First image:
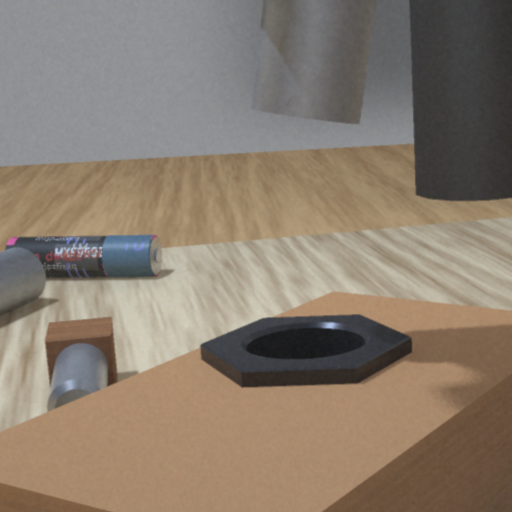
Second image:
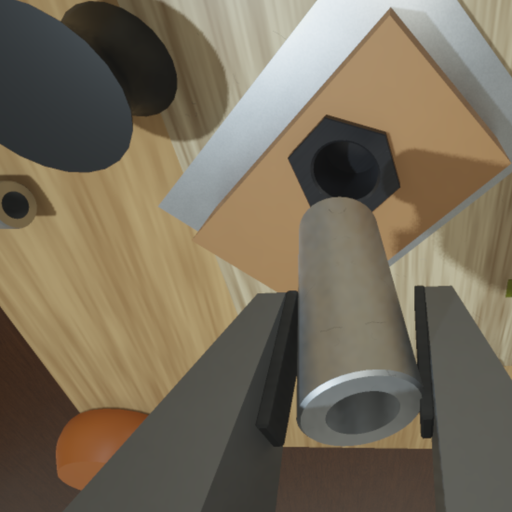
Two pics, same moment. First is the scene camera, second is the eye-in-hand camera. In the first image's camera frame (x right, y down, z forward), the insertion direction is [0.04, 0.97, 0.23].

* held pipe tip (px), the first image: [305, 116]
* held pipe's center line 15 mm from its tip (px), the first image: [314, 42]
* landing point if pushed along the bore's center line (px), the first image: [316, 333]
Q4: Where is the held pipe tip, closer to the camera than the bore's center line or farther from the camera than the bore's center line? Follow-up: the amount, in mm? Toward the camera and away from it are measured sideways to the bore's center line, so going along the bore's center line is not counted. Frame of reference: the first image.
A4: 4 mm farther
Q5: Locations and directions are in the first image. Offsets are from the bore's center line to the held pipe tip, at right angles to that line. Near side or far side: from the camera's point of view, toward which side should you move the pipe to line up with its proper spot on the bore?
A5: Near side
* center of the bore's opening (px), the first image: [305, 339]
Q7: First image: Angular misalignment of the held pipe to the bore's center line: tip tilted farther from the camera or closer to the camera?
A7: closer
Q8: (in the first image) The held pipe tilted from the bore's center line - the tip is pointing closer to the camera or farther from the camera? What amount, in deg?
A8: 2 deg closer
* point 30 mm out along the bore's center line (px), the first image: [298, 200]
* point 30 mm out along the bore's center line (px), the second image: [336, 213]
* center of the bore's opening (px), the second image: [345, 173]
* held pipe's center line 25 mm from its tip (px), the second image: [346, 287]
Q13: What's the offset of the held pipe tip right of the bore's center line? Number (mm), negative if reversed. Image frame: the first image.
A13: 2
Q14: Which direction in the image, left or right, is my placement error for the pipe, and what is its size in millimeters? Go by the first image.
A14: Right, 2 mm
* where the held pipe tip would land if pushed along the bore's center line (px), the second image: [353, 164]
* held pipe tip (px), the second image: [339, 231]
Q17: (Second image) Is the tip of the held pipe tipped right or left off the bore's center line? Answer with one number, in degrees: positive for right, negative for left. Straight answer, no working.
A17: -10
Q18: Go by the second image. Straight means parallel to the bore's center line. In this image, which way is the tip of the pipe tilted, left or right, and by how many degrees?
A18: Left, 10 degrees
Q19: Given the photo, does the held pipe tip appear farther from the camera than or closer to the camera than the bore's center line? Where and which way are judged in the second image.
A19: closer
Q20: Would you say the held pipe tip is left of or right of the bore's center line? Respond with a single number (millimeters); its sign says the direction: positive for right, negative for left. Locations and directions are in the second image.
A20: 2
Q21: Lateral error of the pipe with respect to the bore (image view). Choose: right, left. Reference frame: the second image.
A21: Right
